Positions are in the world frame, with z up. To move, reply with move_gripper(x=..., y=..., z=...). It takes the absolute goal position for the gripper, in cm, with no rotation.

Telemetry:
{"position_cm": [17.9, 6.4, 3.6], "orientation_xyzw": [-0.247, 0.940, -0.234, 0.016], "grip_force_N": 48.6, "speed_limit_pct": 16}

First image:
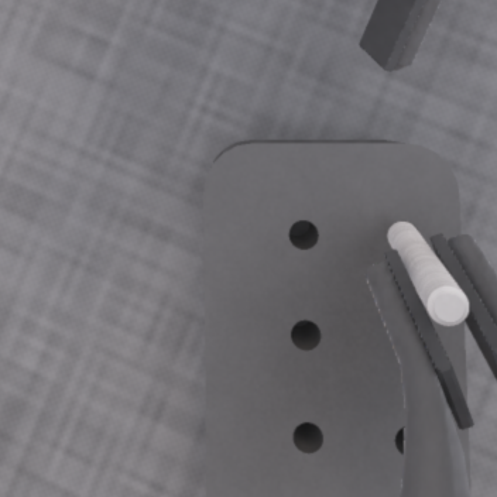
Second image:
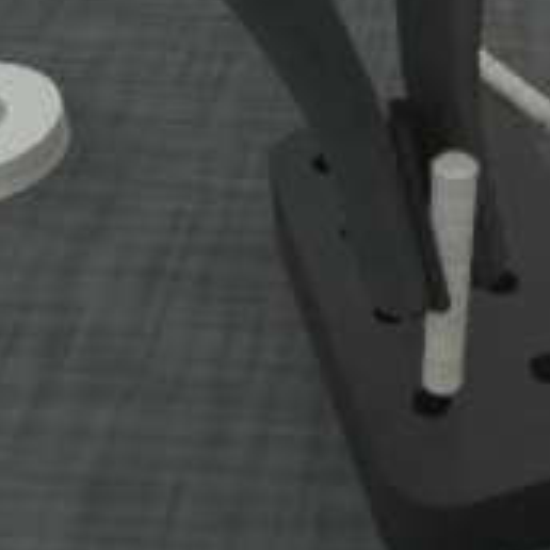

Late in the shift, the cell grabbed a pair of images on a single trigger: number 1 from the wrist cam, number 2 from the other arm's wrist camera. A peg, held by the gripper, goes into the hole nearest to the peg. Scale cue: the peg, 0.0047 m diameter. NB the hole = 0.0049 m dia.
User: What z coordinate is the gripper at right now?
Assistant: 3.6 cm
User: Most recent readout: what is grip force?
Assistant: 48.6 N
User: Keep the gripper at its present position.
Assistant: move_gripper(x=17.9, y=6.4, z=3.6)
